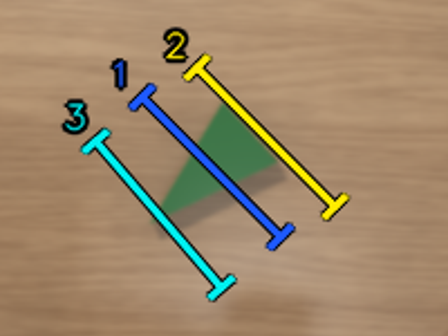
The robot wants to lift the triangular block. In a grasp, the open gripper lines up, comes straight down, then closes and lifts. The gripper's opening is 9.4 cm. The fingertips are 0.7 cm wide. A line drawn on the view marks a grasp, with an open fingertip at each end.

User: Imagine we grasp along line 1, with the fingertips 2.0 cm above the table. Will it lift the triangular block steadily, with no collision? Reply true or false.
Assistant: false
